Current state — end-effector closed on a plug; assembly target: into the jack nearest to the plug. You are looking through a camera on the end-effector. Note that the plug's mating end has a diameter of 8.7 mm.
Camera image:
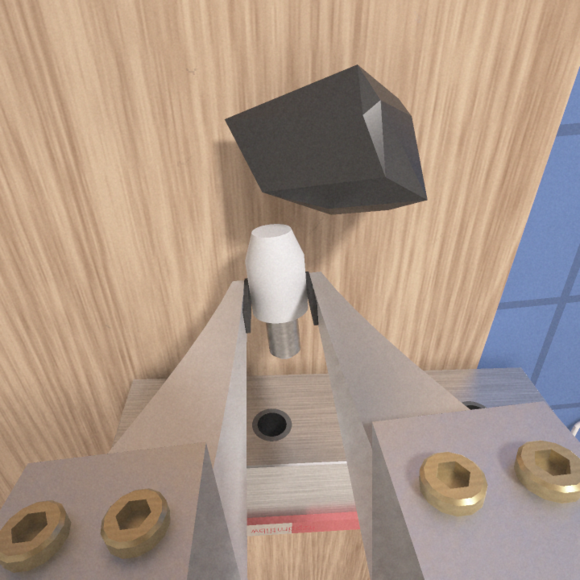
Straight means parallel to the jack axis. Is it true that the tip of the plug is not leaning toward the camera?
No

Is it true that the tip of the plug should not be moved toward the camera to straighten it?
Yes

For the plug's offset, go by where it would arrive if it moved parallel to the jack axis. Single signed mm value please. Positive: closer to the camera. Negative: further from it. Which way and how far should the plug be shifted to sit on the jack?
2.5

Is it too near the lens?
No

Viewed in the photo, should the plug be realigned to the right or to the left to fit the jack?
Left

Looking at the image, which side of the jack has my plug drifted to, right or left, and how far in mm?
Right, 3.5 mm

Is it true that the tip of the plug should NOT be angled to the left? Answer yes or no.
no

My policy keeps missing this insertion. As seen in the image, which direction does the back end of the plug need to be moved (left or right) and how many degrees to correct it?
Right, 7 degrees
